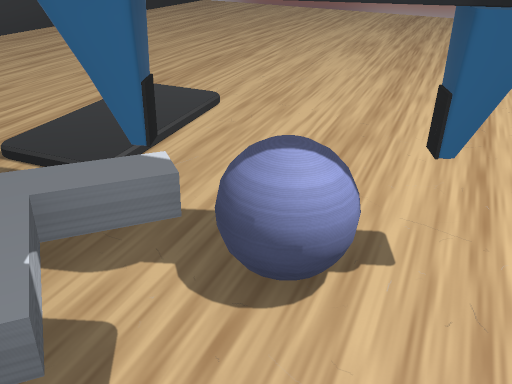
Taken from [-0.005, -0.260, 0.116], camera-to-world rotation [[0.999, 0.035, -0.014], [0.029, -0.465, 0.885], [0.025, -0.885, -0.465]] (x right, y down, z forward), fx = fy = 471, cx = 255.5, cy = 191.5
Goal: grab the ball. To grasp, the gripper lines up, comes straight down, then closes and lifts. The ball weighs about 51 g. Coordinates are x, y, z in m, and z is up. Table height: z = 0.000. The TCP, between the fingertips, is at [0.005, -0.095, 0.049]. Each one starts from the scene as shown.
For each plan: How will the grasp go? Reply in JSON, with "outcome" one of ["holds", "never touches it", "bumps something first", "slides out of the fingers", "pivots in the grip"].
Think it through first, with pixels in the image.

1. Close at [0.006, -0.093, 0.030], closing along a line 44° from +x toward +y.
Open fingertips: [181, 237] and [367, 156]
Their height above the table: 0.030 m
Way in: clear.
The fingers overlap it by 0.025 m from their tips.
Width at the pads: 0.054 m
Once gripped, the pads press on it about 10° from head-on.
Weight: about 51 g
Center of mass: [287, 207], 0.006 m horizontally from the middle of where it's gripped
The pads can hold that.
Answer: {"outcome": "holds"}

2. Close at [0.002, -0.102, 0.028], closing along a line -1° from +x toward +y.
Open fingertips: [146, 198] and [417, 211]
Their height above the table: 0.028 m
Way in: clear.
The fingers overlap it by 0.027 m from their tips.
Width at the pads: 0.054 m
Once gripped, the pads press on it head-on.
Weight: about 51 g
Center of mass: [287, 207], 0.001 m horizontally from the middle of where it's gripped
The pads can hold that.
Answer: {"outcome": "holds"}
